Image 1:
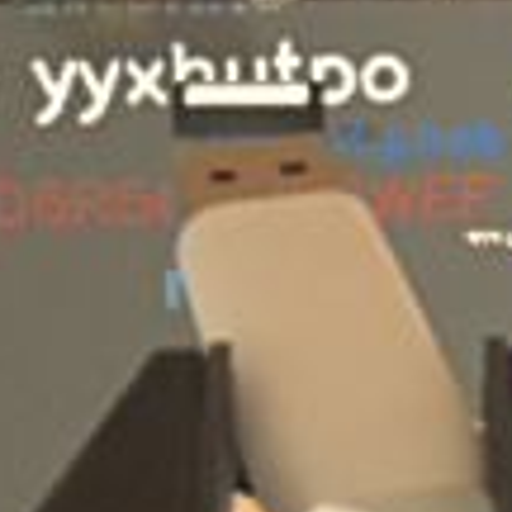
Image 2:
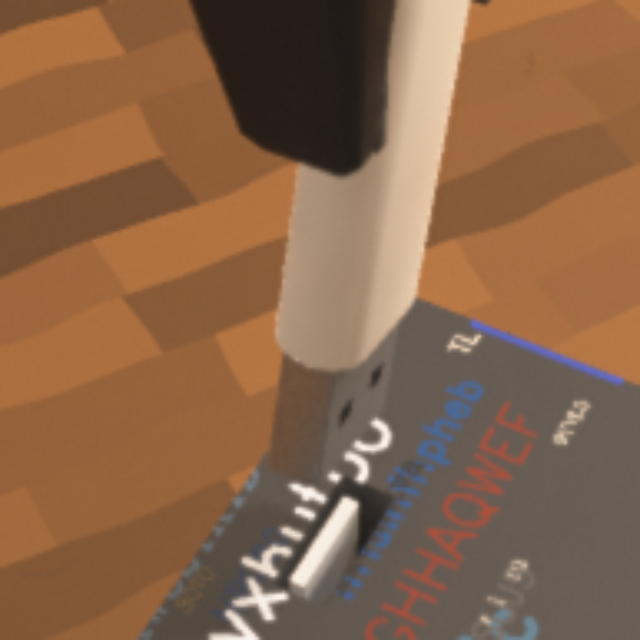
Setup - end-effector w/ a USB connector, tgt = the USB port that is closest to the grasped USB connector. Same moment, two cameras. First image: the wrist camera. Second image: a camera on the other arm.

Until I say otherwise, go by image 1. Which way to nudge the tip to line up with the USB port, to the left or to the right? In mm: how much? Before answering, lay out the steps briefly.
Tip at (245, 165), USB port at (247, 109)
Gap along the axis ≈ 12.4 mm
Pushed straight in, it lands at (250, 96)
Its miss has a component of 2.4 px to the right
Scale that way ≈ 12.42 px/mm
Offset = 2.4 / 12.42 = 0.2 mm
Answer: 0.2 mm left
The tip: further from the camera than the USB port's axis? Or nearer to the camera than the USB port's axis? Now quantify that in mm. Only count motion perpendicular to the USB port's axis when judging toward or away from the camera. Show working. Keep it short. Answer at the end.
Image 1: tip at (245, 165), USB port at (247, 109)
Image 2: tip at (326, 438), USB port at (334, 539)
Let g be the gap along the axis, d the offset away from image 1's camera, and s the offset to the right in image 1
s ≈ 0.2 mm
In image 1 it looks 4.3 mm out along the axis: 0.42 g + 0.91 d = 4.3
In image 2 it looks 7.8 mm out along the axis: 0.58 g - 0.45 d + 0.68 s = 7.8
Solving: g = 12.4 mm, d = -1.0 mm
Answer: 1.0 mm nearer
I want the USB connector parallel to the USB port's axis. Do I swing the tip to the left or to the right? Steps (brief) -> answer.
Tip at (245, 165)
30 mm back along its center line: (329, 371)
If it were straight, that would be at (227, 374)
The difference has a component of 101.7 px to the right
At about 15.59 px/mm, that's 101.7 / 15.59 = 6.5 mm
Its rear end leans asin(6.5 / 30) = 13° that way, so its tip points to the left
Answer: Right
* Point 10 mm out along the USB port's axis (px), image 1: (242, 164)
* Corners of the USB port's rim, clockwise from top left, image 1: (167, 81), (324, 79), (325, 136), (171, 138)
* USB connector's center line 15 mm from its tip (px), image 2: (350, 287)
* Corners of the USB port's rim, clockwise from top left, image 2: (342, 474), (396, 497), (325, 608), (270, 583)
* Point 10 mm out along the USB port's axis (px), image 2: (335, 465)
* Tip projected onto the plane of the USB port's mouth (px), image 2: (324, 531)
